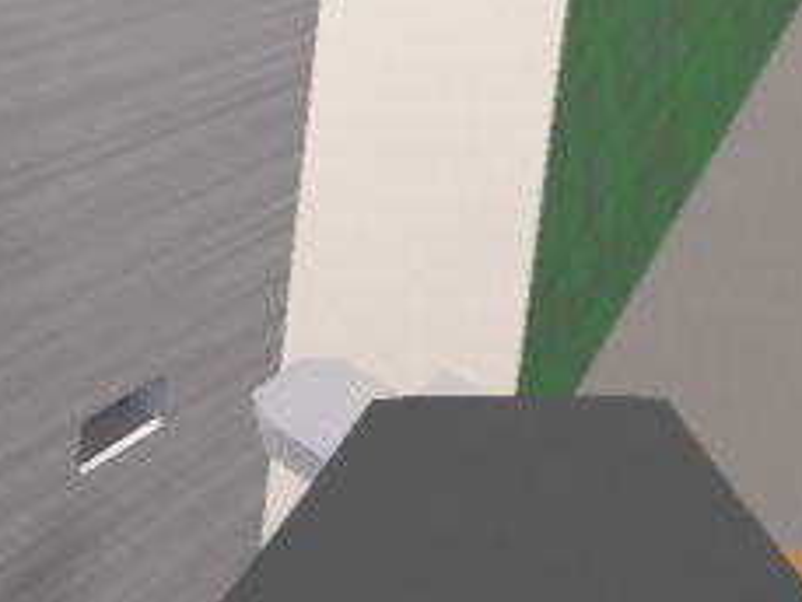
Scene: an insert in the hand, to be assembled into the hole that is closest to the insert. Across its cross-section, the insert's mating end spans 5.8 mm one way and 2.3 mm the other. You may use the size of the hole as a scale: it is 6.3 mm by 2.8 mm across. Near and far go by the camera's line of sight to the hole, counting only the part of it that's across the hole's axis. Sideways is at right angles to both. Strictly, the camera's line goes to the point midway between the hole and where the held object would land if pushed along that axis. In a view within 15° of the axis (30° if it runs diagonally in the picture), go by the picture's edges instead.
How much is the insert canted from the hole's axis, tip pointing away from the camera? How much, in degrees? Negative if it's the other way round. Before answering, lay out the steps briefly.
Tip at (276, 385)
10 mm back along its center line: (407, 470)
If it were straight, that would be at (427, 457)
The difference has a component of 10.4 px towards the camera
At about 8.18 px/mm, that's 10.4 / 8.18 = 1.3 mm
Its back end leans asin(1.3 / 10) = 7° that way, so its tip points away from the camera
Final answer: 7

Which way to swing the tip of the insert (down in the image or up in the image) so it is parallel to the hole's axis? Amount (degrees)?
down, 6°

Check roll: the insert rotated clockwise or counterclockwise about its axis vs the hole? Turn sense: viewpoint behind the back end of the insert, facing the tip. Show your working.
Across its tip, its midline runs from (253, 402) to (298, 369)
Matched to the hole, that would run from (253, 396) to (298, 374)
So it's rolled about 13° counterclockwise
Final answer: counterclockwise

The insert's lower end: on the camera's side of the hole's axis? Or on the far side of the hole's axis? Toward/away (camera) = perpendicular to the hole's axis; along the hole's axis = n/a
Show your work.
Tip at (276, 385), hole at (123, 422)
Gap along the axis ≈ 10.3 mm
Pushed straight in, it lands at (137, 319)
Its miss has a component of 36.7 px towards the camera
Scale that way ≈ 9.86 px/mm
Offset = 36.7 / 9.86 = 3.7 mm
Final answer: camera's side

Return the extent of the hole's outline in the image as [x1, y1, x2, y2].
[81, 377, 163, 470]
